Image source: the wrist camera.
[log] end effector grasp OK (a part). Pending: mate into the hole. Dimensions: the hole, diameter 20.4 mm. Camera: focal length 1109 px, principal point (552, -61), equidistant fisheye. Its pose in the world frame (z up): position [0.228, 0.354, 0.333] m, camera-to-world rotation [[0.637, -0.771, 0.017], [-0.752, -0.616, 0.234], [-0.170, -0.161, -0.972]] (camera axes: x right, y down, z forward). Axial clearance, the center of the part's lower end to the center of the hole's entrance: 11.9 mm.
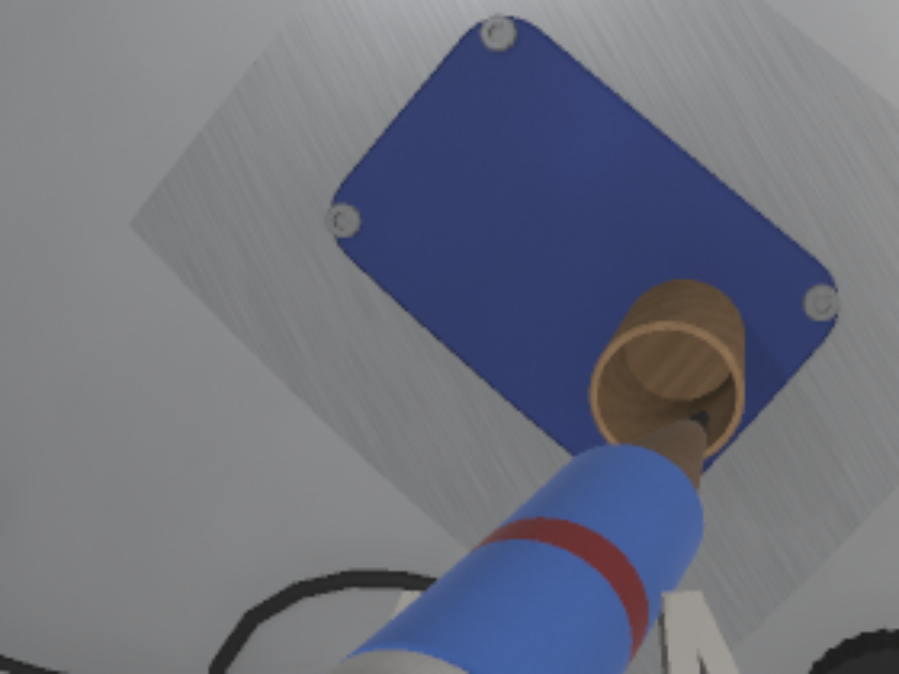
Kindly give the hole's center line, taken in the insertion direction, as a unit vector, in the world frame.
[0.00, 0.00, -1.00]
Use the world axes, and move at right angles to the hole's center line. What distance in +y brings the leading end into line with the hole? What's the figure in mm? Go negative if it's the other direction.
4.3
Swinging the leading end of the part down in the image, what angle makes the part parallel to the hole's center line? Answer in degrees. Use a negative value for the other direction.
1.7
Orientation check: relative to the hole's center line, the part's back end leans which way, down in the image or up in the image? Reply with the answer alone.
down
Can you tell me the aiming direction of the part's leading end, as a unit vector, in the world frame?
[0.13, -0.11, -0.98]
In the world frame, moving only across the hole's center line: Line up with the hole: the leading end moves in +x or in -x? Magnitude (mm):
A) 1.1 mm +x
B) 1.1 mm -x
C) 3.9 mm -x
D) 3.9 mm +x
C
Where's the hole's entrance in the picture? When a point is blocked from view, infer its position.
(666, 396)
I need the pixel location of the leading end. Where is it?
(703, 416)
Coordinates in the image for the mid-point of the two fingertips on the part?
(552, 607)
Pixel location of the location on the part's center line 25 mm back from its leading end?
(656, 477)
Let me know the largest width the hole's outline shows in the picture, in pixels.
139
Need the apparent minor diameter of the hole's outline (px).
131
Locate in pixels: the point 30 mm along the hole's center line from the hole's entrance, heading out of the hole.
(648, 456)
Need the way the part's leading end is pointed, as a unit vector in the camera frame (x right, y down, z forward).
[0.34, 0.12, 0.93]
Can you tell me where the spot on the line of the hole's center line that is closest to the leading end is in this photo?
(660, 417)
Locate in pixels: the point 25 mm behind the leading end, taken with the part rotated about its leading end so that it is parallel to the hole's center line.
(694, 472)
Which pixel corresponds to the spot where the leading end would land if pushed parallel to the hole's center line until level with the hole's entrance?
(706, 395)
